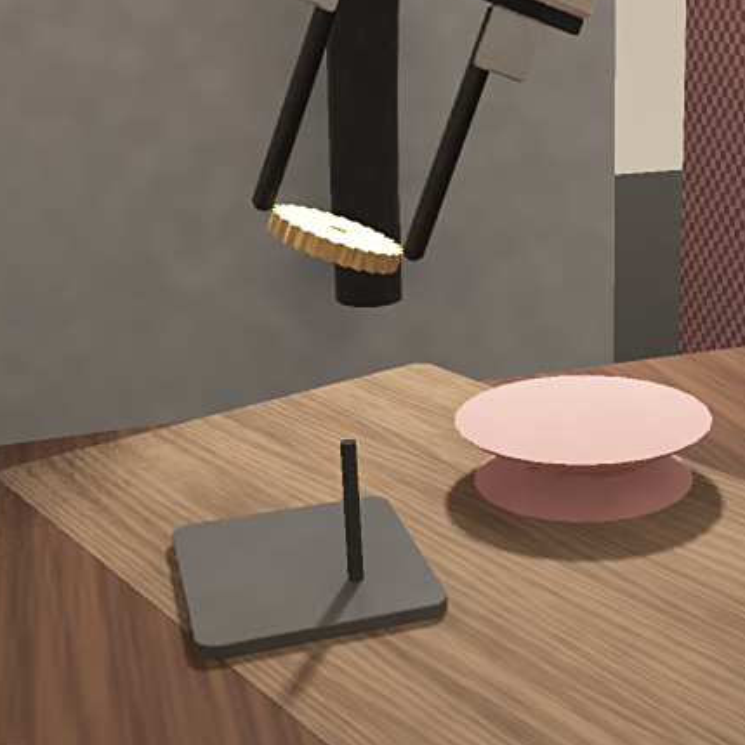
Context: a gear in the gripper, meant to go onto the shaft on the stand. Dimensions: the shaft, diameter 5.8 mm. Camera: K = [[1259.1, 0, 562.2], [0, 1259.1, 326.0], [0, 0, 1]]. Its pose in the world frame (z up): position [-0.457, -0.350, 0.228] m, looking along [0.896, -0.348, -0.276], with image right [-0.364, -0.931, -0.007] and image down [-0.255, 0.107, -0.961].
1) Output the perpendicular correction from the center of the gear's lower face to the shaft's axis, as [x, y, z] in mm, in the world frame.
[2.1, -1.9, 0.0]
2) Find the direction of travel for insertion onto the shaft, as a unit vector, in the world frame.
[0.00, 0.00, -1.00]
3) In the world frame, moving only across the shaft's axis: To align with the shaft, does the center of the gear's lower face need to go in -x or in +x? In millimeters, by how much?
+x, 2.1 mm
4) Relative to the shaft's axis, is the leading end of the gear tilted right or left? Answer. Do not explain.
left
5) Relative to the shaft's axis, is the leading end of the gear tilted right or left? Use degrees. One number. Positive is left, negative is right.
21.4
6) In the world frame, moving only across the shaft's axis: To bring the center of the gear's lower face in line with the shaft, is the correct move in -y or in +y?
-y
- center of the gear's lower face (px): (332, 248)
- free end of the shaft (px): (348, 441)
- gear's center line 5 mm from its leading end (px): (337, 234)
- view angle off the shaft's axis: 69.1°
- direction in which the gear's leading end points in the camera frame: [-0.35, 0.91, 0.20]
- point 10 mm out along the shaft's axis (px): (346, 416)
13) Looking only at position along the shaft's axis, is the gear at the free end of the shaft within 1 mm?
no
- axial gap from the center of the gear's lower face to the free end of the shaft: 72.8 mm
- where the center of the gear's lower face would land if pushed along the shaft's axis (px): (344, 444)
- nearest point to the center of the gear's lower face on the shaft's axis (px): (336, 246)
